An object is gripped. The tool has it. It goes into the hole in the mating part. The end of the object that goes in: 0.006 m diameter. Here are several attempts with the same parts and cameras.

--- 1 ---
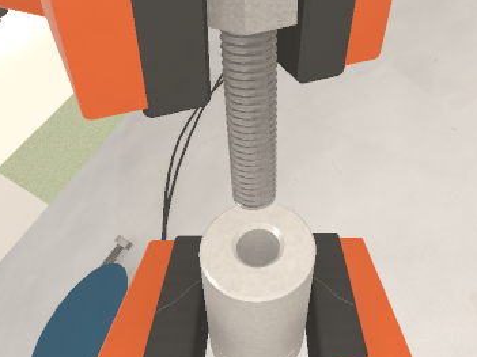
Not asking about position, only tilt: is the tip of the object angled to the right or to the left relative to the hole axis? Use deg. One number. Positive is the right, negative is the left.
+2
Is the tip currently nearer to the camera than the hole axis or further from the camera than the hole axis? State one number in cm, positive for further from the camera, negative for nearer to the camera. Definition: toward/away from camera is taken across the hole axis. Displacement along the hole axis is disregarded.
+0.12

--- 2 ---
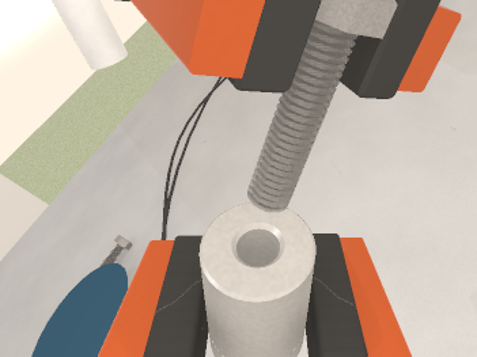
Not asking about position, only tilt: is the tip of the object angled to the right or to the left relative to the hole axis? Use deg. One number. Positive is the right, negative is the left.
-16
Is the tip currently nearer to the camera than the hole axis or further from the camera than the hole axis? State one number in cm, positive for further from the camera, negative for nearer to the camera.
+0.05

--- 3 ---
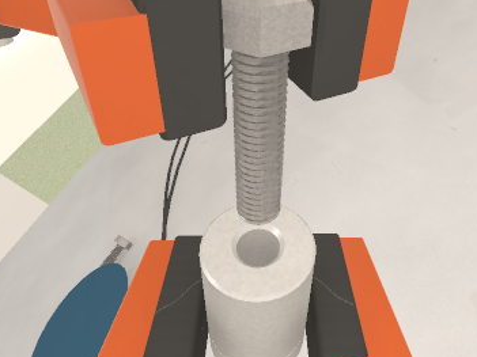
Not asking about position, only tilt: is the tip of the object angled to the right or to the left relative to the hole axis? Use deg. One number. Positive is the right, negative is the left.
0
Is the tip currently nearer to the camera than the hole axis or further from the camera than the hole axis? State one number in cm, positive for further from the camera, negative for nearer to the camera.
0.00

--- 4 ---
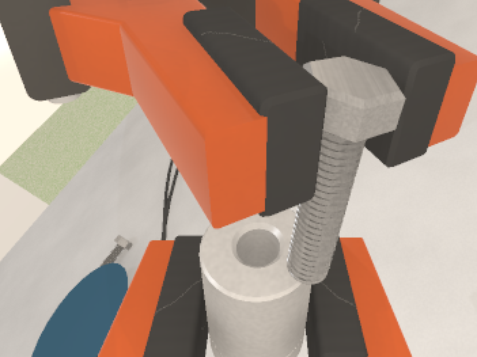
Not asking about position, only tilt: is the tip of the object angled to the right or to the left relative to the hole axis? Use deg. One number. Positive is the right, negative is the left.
-4
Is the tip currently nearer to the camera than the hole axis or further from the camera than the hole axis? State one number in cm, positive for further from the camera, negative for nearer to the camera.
-0.33

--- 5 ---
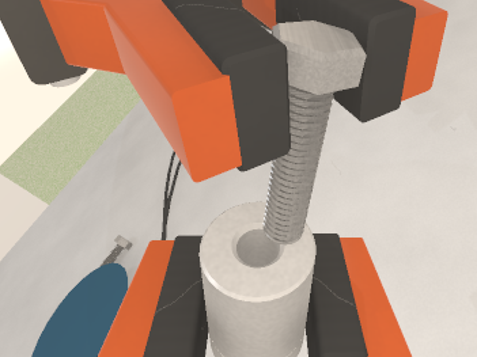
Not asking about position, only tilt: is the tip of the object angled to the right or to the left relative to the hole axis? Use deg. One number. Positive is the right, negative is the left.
-5
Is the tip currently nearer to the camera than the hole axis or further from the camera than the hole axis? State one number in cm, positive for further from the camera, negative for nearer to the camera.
+0.06

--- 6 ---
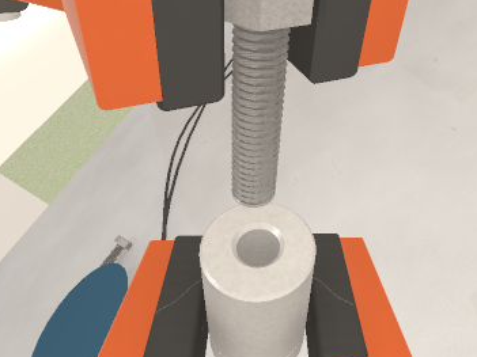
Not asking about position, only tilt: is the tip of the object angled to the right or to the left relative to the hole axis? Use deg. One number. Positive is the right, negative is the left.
-2
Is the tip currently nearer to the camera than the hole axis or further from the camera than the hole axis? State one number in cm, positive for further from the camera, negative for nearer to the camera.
+0.13

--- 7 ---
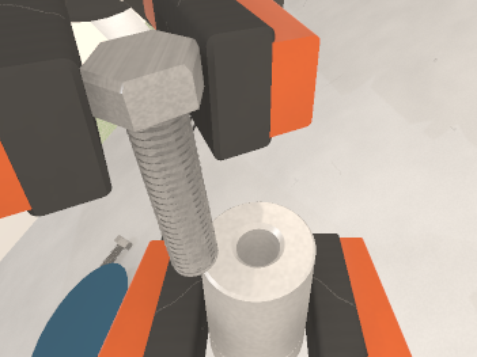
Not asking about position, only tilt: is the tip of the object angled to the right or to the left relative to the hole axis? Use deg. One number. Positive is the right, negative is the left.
+4
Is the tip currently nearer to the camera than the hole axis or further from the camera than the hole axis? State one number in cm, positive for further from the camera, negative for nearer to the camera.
-0.34

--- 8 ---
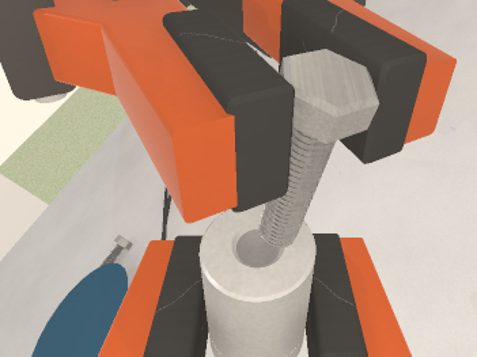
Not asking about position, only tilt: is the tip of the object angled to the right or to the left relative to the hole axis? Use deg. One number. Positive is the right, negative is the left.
-8
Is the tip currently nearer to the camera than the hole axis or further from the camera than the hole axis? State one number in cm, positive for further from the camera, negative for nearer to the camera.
+0.19
